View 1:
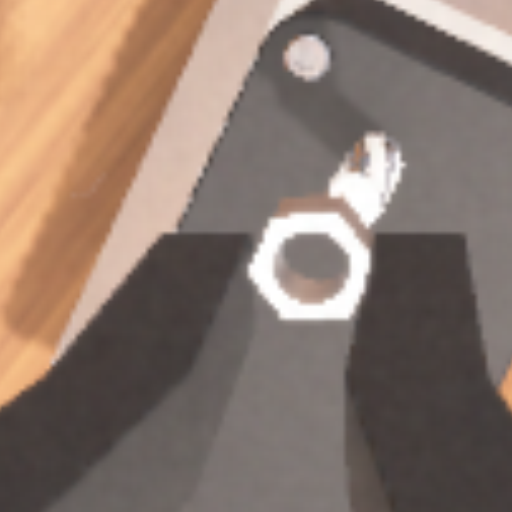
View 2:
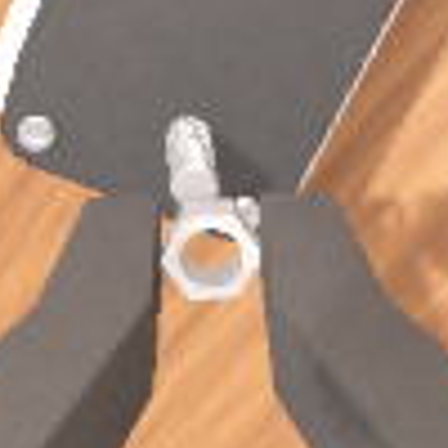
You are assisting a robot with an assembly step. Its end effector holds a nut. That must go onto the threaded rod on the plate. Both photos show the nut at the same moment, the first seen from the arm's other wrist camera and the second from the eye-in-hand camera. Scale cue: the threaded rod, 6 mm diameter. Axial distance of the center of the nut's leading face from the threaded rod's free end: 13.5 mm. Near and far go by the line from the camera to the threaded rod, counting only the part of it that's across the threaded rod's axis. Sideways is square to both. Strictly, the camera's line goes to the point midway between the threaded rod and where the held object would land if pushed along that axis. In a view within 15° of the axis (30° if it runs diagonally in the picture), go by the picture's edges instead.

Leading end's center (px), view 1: (318, 244)
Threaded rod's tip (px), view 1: (353, 201)
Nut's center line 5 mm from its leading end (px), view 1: (311, 267)
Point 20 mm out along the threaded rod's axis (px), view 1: (317, 268)
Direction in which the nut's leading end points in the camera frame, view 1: [0.00, -0.21, 0.98]
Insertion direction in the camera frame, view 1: [0.06, -0.14, 0.99]
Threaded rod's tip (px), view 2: (194, 189)
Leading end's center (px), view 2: (211, 239)
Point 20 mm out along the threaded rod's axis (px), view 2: (204, 268)
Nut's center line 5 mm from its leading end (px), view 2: (211, 257)
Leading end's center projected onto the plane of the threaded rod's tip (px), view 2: (203, 188)
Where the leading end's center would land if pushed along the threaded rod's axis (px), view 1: (342, 202)
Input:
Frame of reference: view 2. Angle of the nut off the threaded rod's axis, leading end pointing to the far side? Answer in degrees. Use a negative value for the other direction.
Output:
5
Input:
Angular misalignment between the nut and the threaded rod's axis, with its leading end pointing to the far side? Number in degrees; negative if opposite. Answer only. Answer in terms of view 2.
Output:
5
